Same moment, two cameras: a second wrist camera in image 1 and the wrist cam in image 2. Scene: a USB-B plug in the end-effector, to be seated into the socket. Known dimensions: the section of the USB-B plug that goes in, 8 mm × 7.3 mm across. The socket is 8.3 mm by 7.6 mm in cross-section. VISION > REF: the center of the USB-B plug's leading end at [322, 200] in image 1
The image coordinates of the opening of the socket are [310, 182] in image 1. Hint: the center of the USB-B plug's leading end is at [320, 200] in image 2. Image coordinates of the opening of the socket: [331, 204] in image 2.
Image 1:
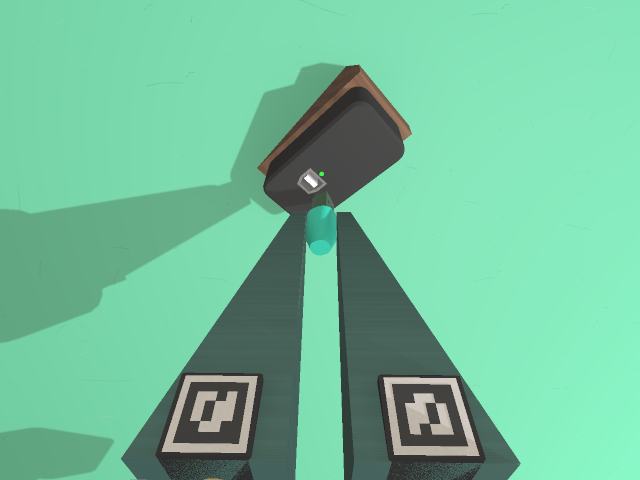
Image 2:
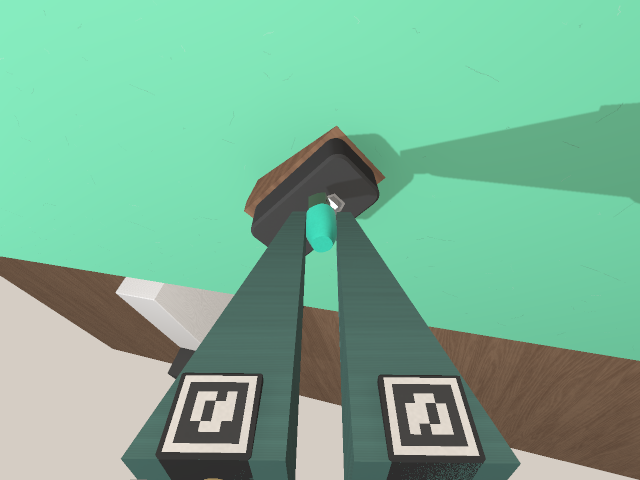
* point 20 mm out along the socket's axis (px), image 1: [307, 208]
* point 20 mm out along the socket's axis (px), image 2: [334, 230]
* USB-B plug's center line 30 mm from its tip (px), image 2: [322, 241]
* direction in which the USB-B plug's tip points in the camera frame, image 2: [-0.02, -0.61, 0.80]
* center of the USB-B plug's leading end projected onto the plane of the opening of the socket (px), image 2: [319, 194]
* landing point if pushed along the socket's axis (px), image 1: [323, 193]
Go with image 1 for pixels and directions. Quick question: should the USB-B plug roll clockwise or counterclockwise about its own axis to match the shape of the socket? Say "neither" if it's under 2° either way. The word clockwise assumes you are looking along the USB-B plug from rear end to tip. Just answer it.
counterclockwise
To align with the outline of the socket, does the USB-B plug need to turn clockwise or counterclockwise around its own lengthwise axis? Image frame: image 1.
counterclockwise
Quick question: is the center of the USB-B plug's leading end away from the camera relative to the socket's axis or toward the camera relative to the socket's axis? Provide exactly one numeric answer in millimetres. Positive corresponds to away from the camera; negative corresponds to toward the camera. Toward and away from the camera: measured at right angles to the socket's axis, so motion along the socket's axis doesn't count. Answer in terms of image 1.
5.3
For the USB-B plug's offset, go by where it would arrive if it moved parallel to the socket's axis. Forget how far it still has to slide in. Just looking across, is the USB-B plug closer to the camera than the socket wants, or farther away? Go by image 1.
farther away
